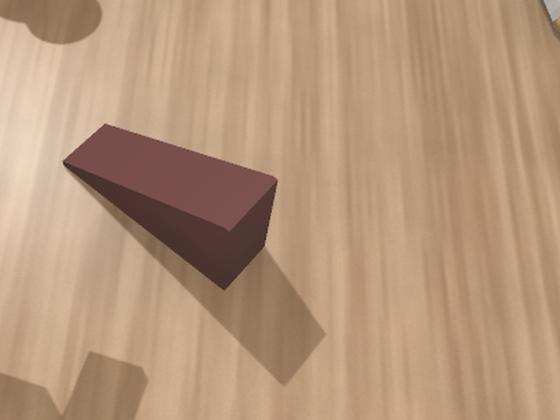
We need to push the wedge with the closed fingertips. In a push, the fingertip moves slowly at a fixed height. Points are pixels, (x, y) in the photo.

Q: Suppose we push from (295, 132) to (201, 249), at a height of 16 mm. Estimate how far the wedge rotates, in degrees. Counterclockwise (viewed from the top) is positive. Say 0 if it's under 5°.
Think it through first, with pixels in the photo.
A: In the photo, it goes mostly down.
The center of mass is at (184, 201).
The push's line passes right of the center of mass.
Pushing down, right of the center of mass, turns it clockwise.
Answer: -41
